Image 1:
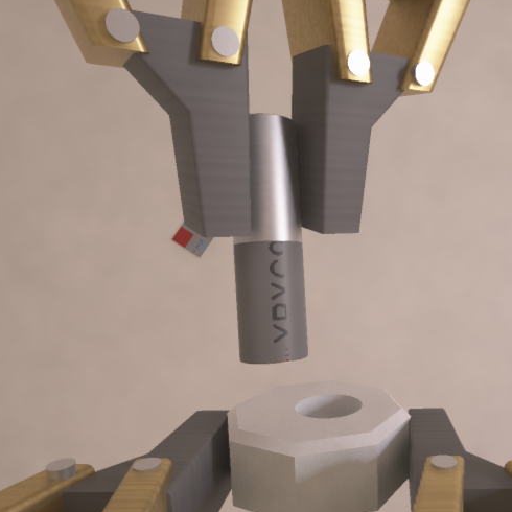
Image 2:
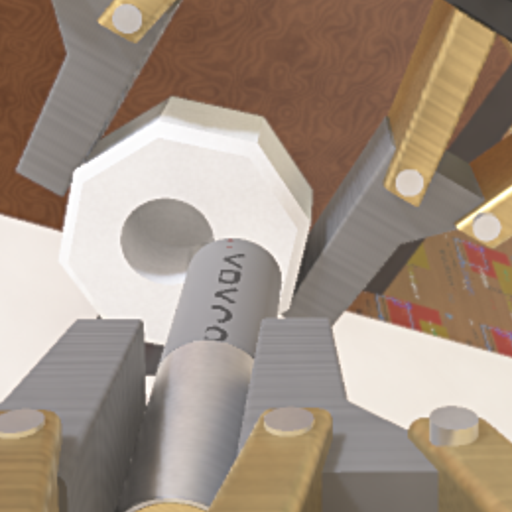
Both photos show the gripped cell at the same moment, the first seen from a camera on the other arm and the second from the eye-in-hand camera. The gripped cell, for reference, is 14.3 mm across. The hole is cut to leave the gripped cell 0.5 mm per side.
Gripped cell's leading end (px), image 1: [274, 359]
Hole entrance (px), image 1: [328, 405]
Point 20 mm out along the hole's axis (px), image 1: [326, 319]
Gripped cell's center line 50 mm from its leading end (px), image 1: [261, 122]
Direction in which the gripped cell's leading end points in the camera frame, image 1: [0.05, 1.00, 0.02]
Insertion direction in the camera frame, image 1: [0.01, 0.99, 0.15]
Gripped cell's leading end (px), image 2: [235, 277]
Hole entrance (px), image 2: [167, 241]
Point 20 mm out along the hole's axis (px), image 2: [144, 300]
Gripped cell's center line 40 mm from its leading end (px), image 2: [191, 477]
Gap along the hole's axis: 13 mm
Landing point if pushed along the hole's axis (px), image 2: [242, 241]
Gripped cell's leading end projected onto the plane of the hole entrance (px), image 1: [277, 416]
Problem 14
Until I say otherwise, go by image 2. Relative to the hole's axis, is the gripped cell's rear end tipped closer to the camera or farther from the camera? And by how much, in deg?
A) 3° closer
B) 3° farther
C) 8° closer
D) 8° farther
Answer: D
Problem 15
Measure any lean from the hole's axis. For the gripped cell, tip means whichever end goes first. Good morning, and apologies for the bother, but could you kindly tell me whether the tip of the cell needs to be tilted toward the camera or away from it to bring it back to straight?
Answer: Away
